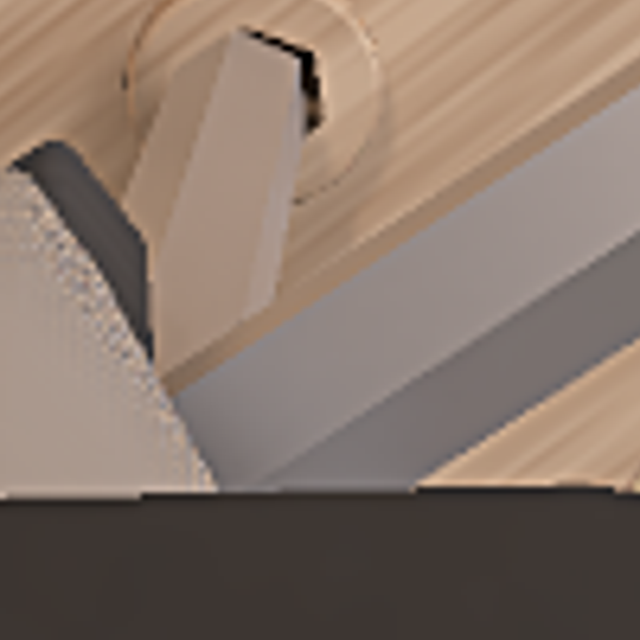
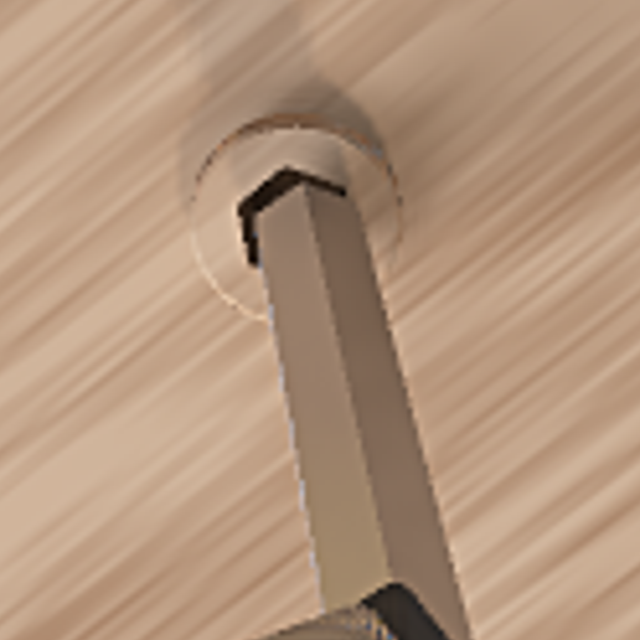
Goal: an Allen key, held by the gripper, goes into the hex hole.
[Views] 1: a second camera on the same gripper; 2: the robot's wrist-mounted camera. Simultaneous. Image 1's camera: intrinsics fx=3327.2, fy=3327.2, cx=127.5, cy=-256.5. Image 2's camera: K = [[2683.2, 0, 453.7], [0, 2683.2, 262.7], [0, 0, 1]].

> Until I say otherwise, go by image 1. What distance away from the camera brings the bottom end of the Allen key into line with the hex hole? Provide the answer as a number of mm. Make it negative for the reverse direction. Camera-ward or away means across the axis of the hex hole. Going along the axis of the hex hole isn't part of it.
0
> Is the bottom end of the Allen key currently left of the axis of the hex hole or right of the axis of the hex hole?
left
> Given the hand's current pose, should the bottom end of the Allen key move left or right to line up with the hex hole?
right
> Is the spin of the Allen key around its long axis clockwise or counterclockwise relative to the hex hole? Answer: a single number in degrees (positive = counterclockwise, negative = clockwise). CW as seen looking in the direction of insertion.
-3
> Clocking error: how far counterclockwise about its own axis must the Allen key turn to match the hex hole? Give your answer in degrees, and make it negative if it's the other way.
3
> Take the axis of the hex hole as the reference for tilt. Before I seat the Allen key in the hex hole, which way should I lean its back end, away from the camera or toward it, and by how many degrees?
Away from the camera, by 11 degrees.
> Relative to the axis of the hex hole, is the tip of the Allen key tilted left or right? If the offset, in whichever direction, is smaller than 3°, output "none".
right
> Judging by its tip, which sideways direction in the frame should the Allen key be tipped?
Left
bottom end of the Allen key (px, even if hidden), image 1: (241, 96)
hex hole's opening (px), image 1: (255, 97)
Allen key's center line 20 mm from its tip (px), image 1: (215, 185)
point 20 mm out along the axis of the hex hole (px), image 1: (280, 253)
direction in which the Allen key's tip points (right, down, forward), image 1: [0.09, -0.10, 0.99]
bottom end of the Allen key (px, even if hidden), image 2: (308, 233)
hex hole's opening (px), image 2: (295, 225)
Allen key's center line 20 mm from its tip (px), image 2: (340, 379)
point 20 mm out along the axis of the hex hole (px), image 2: (284, 316)
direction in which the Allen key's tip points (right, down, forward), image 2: [-0.14, -0.42, 0.90]
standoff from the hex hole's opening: 1 mm
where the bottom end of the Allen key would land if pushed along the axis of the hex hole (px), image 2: (308, 230)
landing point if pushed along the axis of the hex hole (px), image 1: (240, 91)
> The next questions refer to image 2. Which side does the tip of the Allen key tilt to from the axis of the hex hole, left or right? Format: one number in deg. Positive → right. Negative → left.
-7
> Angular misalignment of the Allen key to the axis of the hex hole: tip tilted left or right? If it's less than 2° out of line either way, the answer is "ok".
left
